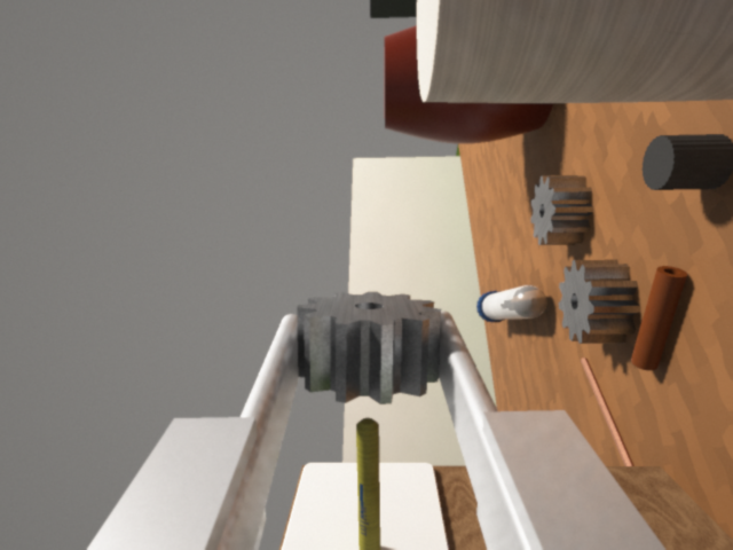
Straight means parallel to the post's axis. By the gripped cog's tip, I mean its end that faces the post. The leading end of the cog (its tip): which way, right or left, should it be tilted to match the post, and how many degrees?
Right, 1.7°
